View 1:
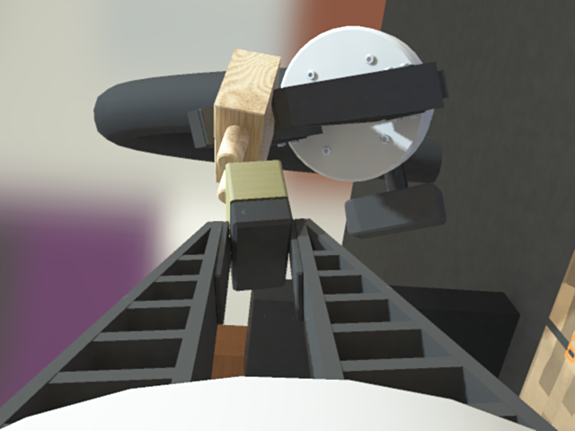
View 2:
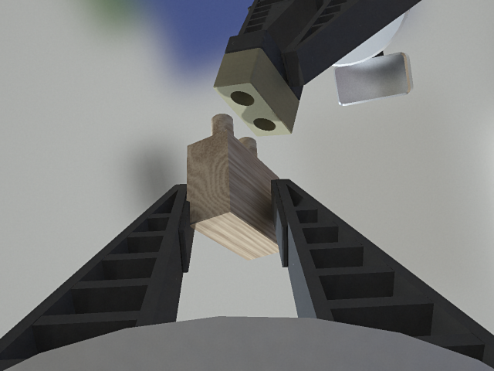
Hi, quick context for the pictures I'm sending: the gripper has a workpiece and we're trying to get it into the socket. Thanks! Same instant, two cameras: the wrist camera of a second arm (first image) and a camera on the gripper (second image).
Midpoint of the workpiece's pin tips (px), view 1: [228, 181]
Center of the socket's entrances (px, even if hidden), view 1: [251, 198]
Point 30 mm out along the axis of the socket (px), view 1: [241, 134]
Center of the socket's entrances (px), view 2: [253, 112]
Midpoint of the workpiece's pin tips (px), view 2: [234, 131]
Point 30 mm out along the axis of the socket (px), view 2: [233, 184]
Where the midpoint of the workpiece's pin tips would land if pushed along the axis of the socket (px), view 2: [239, 114]
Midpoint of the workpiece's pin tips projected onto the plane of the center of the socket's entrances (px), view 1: [230, 198]

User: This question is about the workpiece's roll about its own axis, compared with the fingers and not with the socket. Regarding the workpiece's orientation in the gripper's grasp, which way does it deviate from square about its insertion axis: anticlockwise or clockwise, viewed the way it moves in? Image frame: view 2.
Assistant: Anticlockwise

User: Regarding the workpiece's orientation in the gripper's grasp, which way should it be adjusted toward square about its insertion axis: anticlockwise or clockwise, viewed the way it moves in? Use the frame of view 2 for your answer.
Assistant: Clockwise

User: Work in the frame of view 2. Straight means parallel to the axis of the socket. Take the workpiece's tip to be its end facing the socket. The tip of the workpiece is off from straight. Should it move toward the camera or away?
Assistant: toward

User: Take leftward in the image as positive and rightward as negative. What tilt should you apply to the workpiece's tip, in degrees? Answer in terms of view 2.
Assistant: -15.8°

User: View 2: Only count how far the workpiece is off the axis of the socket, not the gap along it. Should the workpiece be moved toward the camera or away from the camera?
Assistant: toward the camera

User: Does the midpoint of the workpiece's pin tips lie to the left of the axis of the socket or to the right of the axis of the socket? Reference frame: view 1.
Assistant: Left
